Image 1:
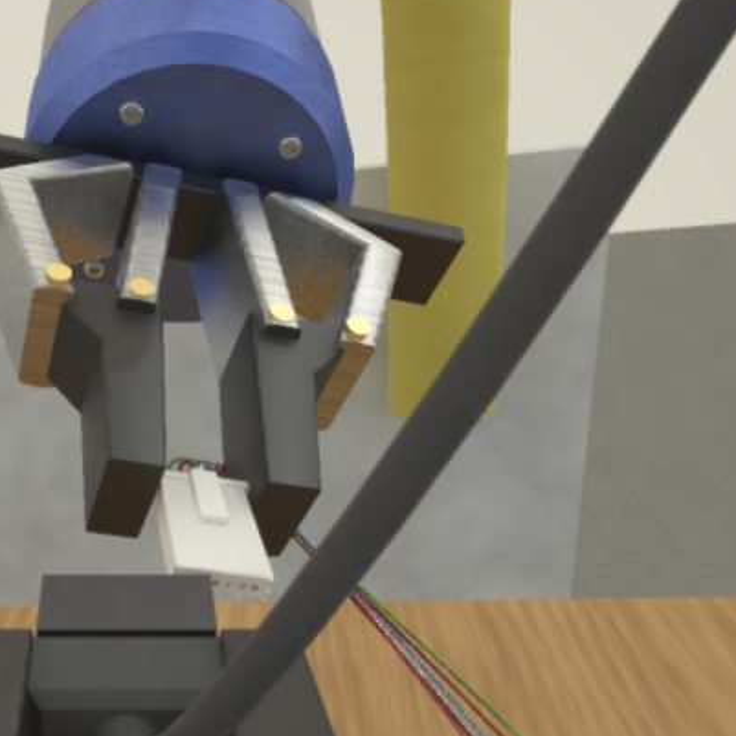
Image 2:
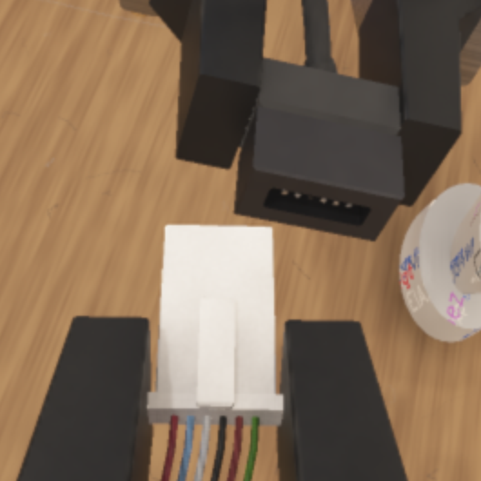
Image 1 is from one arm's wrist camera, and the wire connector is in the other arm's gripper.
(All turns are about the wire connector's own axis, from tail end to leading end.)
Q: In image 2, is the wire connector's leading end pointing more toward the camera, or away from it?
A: Away
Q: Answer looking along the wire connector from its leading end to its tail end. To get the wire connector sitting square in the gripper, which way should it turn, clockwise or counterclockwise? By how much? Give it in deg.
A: 0 deg
